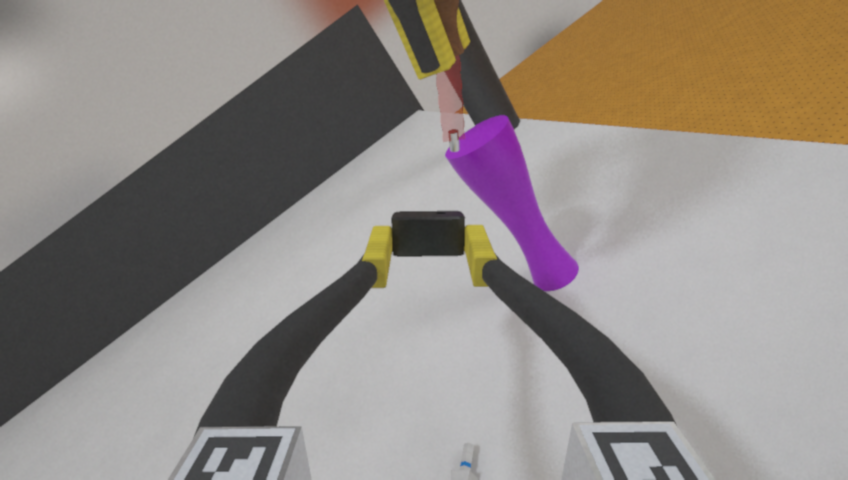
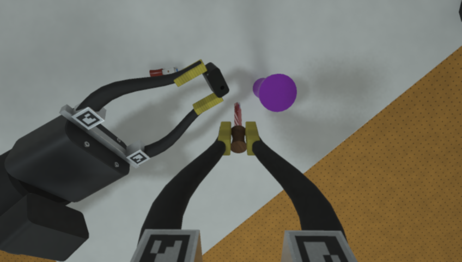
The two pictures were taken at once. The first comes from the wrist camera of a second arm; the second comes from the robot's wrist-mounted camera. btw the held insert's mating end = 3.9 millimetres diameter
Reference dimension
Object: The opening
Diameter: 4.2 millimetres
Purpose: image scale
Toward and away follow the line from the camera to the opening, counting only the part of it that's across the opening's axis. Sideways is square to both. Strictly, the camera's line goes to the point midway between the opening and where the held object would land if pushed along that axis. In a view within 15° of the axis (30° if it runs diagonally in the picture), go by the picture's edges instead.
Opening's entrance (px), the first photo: (441, 212)
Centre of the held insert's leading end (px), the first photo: (454, 149)
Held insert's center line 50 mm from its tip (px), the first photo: (441, 4)
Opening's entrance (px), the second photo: (222, 87)
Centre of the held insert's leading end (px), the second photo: (237, 103)
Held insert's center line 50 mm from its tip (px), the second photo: (238, 144)
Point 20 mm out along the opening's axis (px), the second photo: (231, 97)
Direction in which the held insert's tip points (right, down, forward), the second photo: [0.02, -0.66, 0.75]
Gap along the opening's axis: 25.2 mm
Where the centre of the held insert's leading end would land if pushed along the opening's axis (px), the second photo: (225, 91)
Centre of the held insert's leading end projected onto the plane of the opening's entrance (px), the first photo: (454, 212)
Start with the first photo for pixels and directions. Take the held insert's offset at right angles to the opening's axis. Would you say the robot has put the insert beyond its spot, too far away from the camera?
Yes
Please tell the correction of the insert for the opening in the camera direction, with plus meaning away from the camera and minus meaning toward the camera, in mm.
-1.5 mm
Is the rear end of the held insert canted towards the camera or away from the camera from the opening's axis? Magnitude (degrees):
Towards, 27°
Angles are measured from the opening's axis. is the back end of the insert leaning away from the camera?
no
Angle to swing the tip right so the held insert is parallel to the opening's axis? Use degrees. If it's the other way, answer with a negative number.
-6
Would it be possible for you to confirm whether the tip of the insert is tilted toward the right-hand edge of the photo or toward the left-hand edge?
It is tilted toward the right-hand edge.
